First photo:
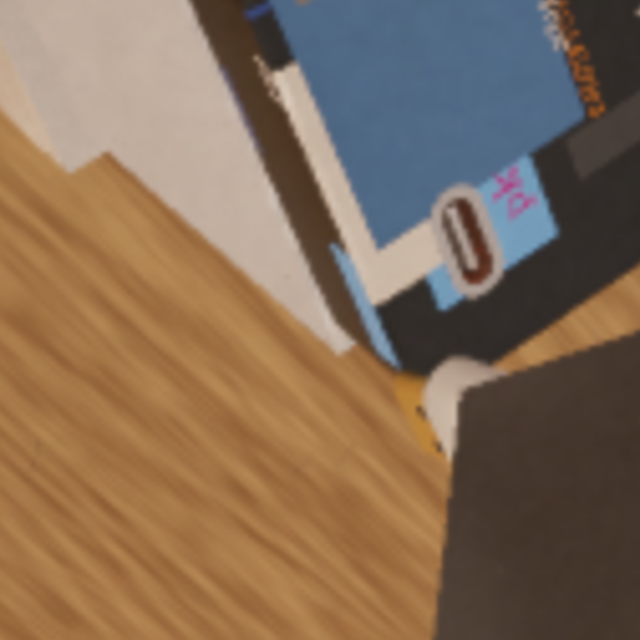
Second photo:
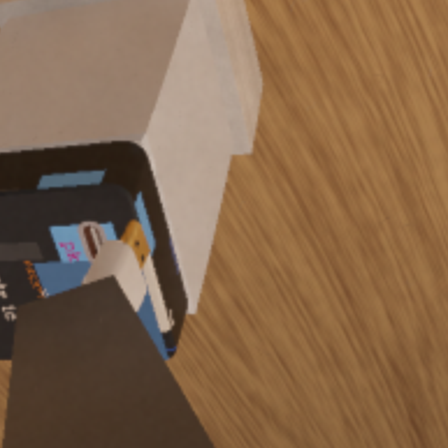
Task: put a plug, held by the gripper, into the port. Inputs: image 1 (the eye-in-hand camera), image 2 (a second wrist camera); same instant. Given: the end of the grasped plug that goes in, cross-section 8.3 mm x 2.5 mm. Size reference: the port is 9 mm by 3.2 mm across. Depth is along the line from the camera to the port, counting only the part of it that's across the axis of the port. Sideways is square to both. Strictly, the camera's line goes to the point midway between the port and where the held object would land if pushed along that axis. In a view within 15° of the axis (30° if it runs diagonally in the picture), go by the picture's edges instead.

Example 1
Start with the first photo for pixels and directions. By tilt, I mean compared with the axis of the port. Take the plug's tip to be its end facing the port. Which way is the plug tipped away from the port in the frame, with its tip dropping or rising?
dropping

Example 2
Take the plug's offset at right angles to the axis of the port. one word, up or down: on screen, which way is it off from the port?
down

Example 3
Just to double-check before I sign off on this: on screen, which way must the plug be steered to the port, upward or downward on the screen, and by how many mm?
Upward, 13.7 mm
